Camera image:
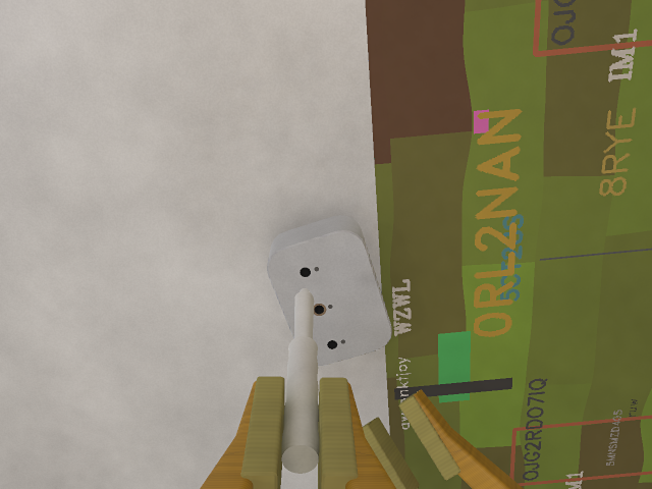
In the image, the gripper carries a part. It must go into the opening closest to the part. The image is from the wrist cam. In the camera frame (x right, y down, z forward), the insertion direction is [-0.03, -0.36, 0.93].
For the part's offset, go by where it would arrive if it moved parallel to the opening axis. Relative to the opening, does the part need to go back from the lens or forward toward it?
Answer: Back from the lens, 3.2 mm.

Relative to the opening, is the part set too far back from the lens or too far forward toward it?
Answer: Too far forward toward the lens, 3.2 mm.

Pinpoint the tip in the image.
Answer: [304, 292]

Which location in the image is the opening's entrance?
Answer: [305, 272]

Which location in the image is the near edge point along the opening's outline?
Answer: [305, 267]

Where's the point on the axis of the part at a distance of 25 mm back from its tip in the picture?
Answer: [303, 326]

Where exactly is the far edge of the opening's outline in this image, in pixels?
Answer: [305, 277]

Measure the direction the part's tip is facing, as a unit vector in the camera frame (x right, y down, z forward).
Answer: [-0.03, -0.36, 0.93]

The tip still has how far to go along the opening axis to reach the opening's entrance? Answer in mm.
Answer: 25.7 mm

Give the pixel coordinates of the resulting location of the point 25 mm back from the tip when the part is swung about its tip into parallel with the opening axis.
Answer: [303, 326]

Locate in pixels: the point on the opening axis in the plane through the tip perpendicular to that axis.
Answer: [304, 299]

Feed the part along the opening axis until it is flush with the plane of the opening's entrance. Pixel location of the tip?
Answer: [305, 265]

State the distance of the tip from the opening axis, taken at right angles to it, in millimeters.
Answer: 3.2 mm
